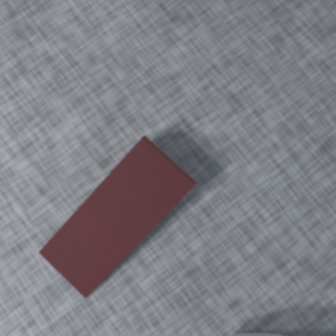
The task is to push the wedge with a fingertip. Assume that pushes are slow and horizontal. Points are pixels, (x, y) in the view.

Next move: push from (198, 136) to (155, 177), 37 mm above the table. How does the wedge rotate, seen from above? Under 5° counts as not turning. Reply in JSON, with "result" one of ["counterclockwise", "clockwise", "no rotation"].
{"result": "no rotation"}
